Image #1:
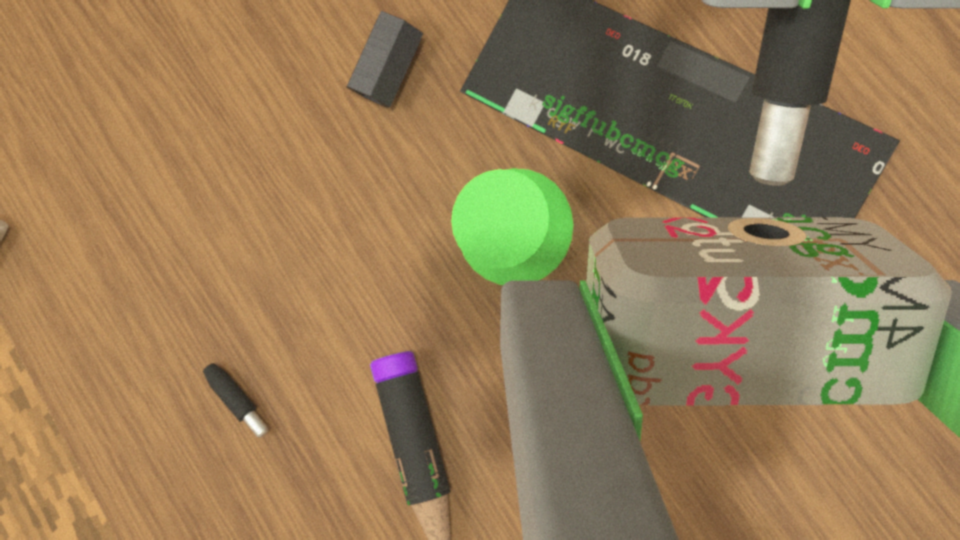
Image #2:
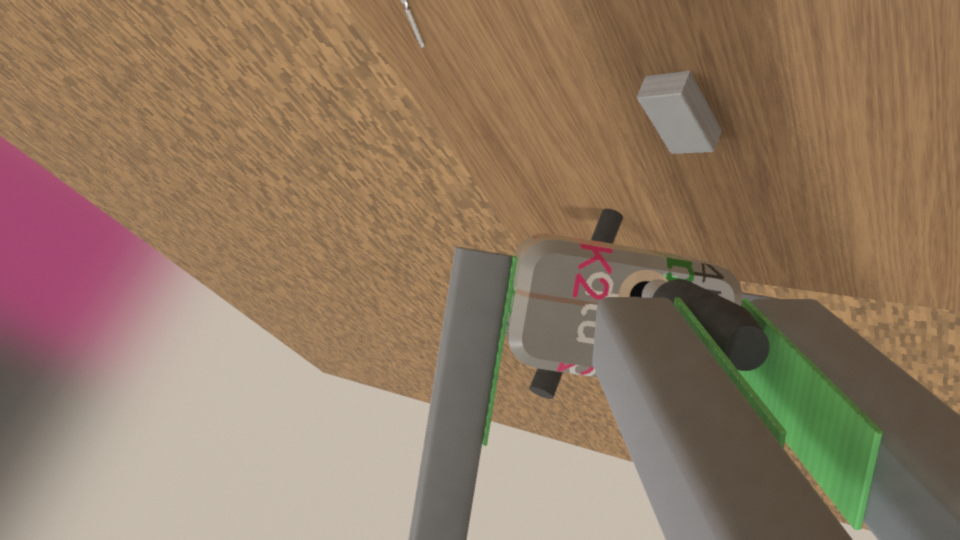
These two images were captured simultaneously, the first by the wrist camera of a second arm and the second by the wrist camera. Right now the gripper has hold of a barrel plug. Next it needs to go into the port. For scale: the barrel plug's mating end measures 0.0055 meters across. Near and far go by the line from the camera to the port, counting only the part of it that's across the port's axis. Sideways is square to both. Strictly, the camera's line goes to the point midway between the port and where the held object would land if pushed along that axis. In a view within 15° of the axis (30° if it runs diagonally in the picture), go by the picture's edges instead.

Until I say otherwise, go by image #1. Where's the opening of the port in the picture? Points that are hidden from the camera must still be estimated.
(766, 231)

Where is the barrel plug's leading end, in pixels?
(770, 180)

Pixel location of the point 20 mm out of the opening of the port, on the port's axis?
(792, 77)

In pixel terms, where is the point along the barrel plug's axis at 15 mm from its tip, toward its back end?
(795, 63)

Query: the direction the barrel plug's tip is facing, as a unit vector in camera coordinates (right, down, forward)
[-0.05, 0.90, 0.43]

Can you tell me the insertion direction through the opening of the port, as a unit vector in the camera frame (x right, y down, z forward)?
[-0.01, 0.91, 0.41]

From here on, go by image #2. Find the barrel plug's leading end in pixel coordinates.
(656, 294)

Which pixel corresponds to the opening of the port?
(645, 296)

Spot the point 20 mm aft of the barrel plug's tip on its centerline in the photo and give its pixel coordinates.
(697, 318)

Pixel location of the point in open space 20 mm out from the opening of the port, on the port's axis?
(677, 317)

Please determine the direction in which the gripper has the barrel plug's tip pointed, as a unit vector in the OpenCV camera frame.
[-0.08, -0.15, 0.99]

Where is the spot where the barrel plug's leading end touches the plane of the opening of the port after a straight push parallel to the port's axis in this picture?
(646, 288)

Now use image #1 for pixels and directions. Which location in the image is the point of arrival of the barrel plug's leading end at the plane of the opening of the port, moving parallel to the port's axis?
(762, 227)

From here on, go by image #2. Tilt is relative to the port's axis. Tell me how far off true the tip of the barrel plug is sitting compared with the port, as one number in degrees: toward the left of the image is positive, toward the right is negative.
2°

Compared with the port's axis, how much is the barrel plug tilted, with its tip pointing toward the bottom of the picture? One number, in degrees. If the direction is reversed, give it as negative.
-1

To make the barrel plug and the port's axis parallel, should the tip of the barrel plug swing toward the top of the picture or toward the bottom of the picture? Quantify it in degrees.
1° down

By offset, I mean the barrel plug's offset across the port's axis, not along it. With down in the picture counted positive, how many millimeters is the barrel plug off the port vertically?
-1.5 mm

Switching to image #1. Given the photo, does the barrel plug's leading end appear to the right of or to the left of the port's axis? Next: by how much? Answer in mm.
0.6 mm left
